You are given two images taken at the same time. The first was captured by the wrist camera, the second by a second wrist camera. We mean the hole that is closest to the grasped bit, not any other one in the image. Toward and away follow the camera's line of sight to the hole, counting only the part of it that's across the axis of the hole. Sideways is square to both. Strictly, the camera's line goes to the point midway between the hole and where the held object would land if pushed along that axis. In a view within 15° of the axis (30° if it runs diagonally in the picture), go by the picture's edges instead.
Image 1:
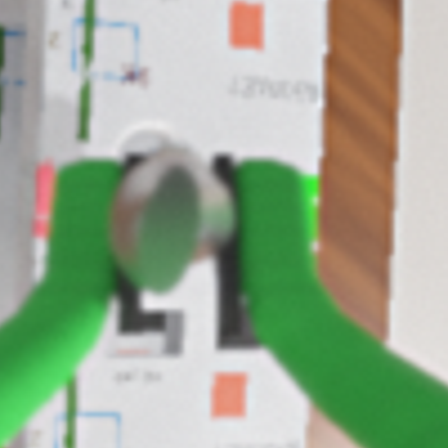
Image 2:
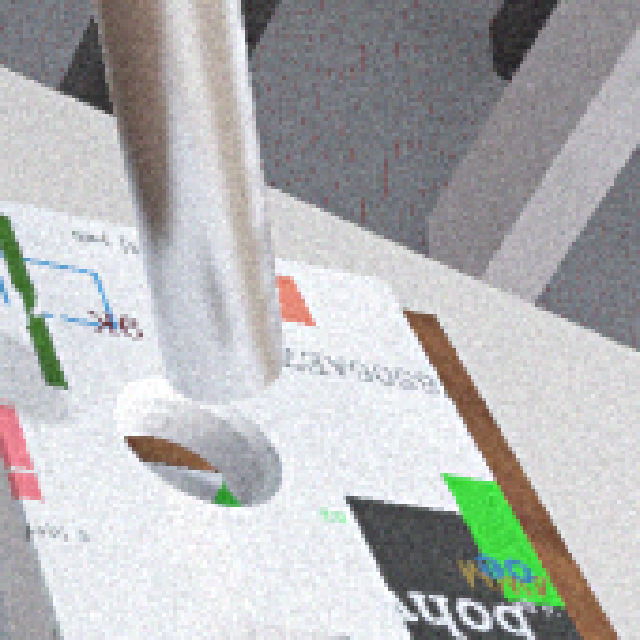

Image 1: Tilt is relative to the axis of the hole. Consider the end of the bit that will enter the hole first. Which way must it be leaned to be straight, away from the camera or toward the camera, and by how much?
Toward the camera, 34°
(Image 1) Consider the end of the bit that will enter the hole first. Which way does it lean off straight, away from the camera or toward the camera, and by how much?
Away from the camera, 34°
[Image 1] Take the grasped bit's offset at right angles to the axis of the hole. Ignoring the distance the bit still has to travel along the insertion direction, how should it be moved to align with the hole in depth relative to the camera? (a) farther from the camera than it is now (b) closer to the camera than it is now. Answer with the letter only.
a
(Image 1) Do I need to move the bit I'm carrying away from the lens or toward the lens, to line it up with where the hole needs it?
I need to move it away from the lens.
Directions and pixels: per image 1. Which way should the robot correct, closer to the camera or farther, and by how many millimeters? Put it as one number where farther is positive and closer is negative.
+1.6 mm
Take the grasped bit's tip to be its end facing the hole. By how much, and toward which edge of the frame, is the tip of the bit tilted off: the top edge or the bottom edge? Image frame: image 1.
2° toward the top edge
